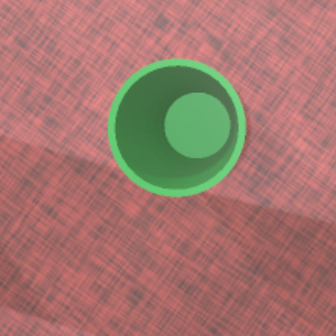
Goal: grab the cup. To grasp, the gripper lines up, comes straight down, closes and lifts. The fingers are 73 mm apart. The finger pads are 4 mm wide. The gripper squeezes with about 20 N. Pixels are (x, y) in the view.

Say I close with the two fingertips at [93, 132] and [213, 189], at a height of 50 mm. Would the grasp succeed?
No.
